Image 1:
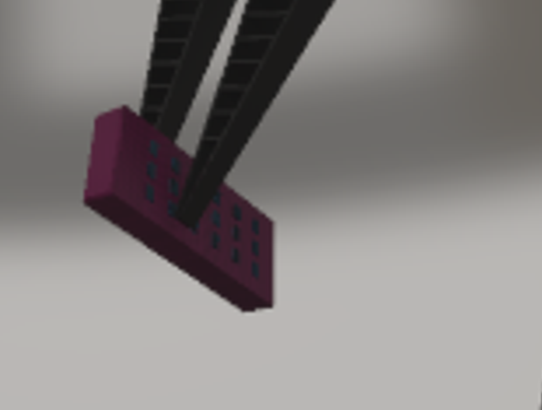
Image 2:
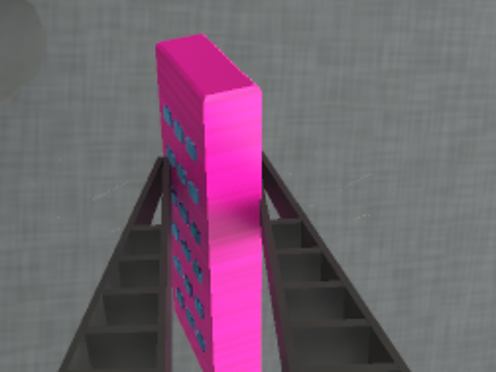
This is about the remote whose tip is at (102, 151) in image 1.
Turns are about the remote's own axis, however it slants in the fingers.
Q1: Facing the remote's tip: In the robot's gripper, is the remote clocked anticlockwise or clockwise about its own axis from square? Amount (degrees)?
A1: Anticlockwise, 19 degrees
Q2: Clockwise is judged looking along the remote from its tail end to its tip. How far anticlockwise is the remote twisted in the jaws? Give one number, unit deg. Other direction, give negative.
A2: -19
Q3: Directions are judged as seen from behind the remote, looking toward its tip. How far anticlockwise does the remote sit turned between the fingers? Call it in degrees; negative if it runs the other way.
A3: -19
